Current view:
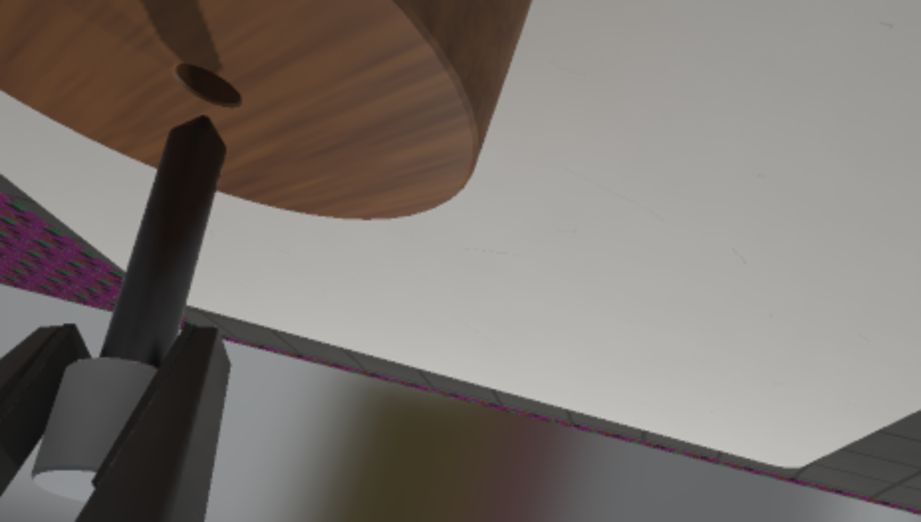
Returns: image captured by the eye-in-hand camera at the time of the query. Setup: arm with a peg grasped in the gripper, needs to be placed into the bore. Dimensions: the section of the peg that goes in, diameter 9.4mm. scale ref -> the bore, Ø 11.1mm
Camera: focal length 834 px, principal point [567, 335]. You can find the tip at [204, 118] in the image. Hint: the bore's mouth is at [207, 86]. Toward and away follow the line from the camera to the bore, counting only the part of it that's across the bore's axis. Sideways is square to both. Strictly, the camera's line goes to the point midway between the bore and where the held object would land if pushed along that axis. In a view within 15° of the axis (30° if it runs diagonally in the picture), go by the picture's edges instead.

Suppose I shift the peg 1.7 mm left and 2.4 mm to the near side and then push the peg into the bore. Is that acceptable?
Not yet. Tilt the peg's tail end 6° left and 17° to the far side, pivoting on its tip. Then make that move, and guide it straight in.
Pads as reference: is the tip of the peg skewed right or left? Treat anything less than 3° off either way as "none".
none
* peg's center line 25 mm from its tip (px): [170, 237]
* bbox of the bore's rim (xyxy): [174, 65, 239, 106]
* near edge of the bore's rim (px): [212, 74]
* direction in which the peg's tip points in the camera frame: [0.01, -0.88, 0.47]
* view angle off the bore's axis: 66°
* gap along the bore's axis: 4.6 mm
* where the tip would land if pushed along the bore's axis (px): [215, 96]
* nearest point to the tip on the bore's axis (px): [196, 109]
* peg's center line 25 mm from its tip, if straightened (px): [145, 246]
